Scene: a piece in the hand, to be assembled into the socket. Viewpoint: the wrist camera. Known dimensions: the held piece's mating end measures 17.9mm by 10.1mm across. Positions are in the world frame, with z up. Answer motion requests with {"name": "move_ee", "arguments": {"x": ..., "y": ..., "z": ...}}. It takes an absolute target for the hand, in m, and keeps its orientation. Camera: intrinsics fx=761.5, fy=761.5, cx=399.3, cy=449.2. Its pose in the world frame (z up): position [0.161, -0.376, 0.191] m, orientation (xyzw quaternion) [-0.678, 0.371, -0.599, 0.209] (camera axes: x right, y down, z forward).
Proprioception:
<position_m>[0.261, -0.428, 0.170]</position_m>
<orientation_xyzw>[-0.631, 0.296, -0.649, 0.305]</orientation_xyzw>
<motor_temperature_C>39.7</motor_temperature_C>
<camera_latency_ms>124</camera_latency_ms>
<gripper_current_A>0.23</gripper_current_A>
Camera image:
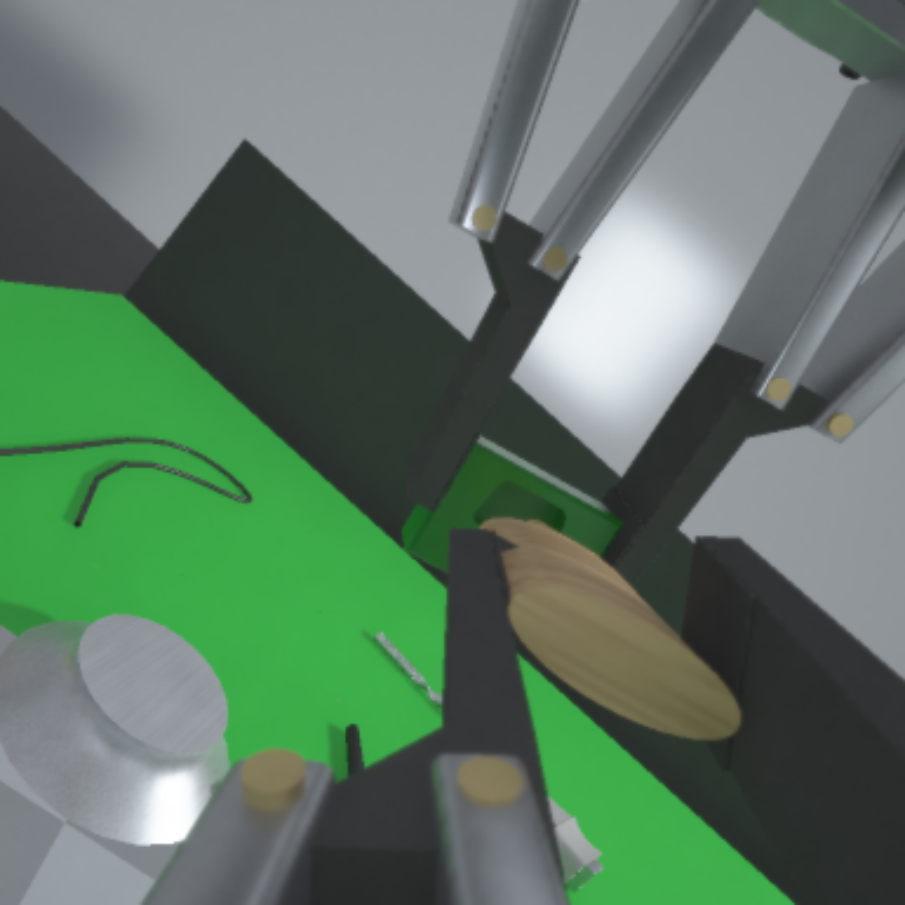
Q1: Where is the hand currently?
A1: [0.261, -0.428, 0.170]
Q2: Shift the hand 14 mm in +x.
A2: {"name": "move_ee", "arguments": {"x": 0.275, "y": -0.428, "z": 0.170}}
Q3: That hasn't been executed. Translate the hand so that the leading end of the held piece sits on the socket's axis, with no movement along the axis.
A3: {"name": "move_ee", "arguments": {"x": 0.261, "y": -0.428, "z": 0.170}}
